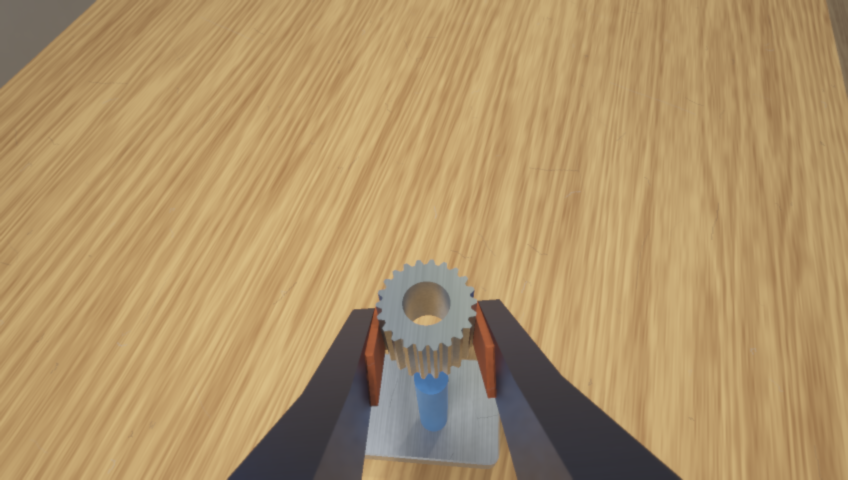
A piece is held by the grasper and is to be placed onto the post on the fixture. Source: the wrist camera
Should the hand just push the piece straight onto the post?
Yes. It's lined up and straight, so slide it straight on.

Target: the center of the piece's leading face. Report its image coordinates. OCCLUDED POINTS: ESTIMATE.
(428, 335)

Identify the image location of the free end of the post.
(431, 377)

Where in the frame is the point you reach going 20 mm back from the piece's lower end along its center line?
(426, 306)

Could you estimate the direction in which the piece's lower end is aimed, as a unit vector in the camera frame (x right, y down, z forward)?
[0.03, 0.55, 0.84]

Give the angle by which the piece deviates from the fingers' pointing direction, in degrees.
45 degrees

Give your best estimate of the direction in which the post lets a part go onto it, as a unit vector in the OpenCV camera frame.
[0.03, 0.55, 0.84]

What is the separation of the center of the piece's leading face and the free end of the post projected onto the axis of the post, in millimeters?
40.4 mm

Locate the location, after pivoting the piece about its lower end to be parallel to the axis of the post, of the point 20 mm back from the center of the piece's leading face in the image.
(426, 306)

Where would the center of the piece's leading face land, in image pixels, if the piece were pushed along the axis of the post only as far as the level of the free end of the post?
(431, 377)
